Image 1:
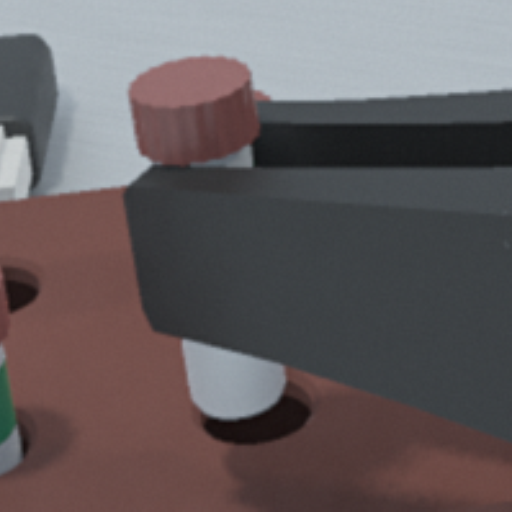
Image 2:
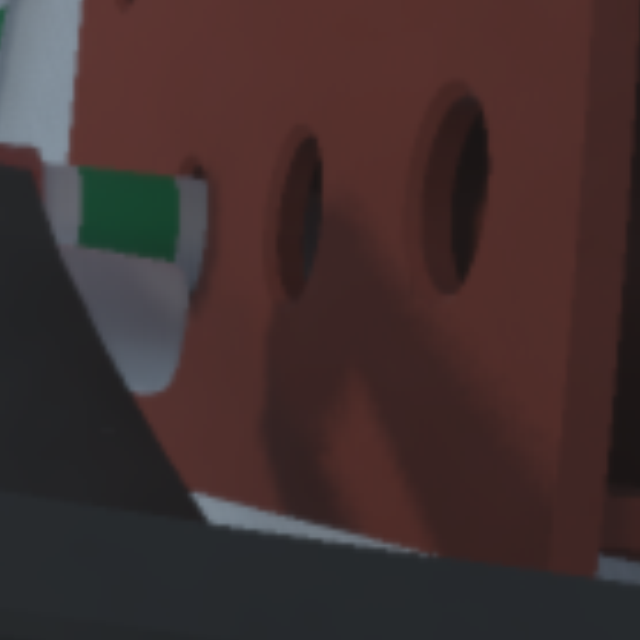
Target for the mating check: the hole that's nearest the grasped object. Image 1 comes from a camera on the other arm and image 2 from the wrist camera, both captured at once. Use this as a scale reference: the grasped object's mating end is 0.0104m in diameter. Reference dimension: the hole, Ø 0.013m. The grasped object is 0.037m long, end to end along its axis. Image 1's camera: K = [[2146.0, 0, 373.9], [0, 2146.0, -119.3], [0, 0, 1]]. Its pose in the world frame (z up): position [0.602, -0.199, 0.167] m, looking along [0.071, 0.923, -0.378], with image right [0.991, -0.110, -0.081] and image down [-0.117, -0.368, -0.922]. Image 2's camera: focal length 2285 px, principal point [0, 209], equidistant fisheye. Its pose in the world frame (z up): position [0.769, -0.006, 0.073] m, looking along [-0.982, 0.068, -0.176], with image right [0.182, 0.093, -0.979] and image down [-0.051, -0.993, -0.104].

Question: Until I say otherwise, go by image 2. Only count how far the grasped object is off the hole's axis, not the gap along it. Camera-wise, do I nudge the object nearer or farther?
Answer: nearer

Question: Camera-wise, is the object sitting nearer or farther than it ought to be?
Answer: farther

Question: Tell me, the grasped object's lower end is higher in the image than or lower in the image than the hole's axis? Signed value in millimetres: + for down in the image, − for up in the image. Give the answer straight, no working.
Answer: 10

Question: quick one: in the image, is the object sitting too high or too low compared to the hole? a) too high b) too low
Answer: b

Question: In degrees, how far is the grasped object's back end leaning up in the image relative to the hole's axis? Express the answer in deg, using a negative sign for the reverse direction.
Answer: 4
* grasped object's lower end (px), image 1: [239, 393]
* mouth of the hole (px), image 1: [255, 404]
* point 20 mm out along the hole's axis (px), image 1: [237, 255]
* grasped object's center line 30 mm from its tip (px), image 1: [199, 145]
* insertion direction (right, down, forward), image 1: [0.08, 0.92, 0.38]
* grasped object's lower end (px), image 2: [171, 330]
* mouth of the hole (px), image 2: [291, 217]
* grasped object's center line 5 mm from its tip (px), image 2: [108, 319]
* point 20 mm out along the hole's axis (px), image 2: [41, 190]
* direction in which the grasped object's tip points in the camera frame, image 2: [0.98, 0.17, 0.14]
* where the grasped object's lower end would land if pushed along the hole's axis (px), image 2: [275, 340]
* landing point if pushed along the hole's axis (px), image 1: [247, 458]

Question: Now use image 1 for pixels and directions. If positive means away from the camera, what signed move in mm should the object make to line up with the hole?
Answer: +10 mm

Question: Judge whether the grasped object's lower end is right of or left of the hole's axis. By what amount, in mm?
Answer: left, 2 mm

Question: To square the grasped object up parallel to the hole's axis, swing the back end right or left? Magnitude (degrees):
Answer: right, 2°
